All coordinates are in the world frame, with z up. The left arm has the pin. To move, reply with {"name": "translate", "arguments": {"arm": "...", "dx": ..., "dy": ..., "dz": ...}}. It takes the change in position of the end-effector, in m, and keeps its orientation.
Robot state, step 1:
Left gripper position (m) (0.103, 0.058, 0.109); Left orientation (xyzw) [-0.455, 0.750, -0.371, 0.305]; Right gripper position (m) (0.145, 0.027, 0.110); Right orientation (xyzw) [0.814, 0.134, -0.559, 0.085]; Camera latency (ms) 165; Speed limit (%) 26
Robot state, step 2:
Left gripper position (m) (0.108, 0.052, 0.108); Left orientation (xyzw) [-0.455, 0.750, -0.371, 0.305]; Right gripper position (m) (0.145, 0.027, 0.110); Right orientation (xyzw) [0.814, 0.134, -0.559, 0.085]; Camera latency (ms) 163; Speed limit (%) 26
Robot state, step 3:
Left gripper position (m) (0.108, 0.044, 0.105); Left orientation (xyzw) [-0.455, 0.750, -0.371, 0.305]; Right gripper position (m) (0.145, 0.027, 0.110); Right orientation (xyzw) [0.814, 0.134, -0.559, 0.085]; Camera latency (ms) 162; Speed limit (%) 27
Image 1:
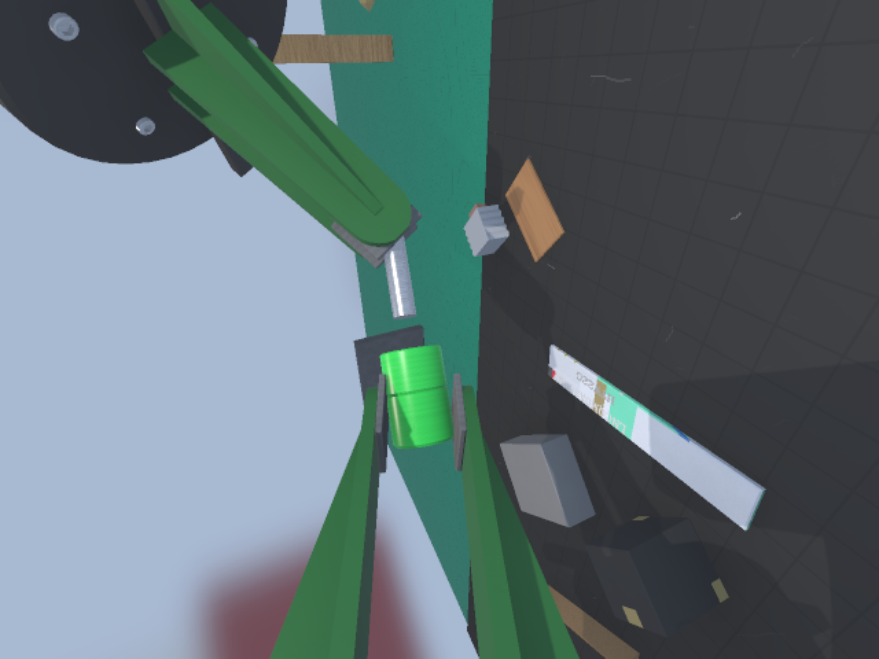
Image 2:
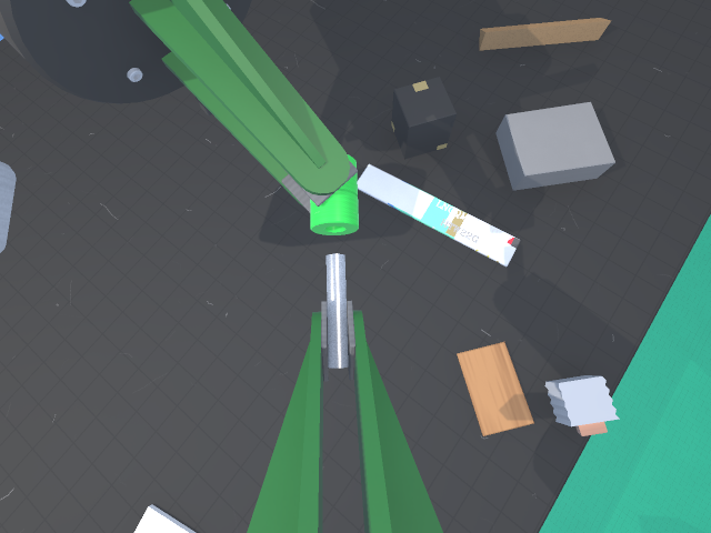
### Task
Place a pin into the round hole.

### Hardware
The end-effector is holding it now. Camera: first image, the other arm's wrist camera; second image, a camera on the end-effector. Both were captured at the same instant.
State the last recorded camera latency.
162 ms
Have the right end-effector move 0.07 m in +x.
{"name": "translate", "arguments": {"arm": "right", "dx": 0.070, "dy": 0.000, "dz": 0.000}}
